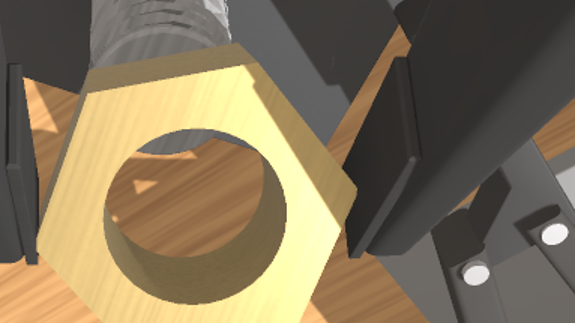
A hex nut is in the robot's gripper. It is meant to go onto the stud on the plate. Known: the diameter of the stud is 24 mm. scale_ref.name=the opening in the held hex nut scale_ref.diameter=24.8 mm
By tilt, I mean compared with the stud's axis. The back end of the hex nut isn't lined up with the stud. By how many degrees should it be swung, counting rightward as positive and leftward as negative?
-3°
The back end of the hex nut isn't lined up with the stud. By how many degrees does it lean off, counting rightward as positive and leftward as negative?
+3°
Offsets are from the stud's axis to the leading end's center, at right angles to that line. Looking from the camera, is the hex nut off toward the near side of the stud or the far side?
Far side
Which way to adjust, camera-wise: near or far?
Near.
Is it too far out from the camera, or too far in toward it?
Too far out from the camera, 9 mm.
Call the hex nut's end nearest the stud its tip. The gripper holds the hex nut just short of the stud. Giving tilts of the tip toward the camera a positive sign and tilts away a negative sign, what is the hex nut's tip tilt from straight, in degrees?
-22°
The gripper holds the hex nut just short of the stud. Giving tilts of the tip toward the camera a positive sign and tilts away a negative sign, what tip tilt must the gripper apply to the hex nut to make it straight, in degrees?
+22°
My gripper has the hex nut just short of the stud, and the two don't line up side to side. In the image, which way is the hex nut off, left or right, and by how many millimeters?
Right, 2 mm
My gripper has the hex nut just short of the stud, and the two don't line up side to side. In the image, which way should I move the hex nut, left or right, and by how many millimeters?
Left, 2 mm
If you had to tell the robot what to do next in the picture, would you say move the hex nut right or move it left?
I'd say move it left.
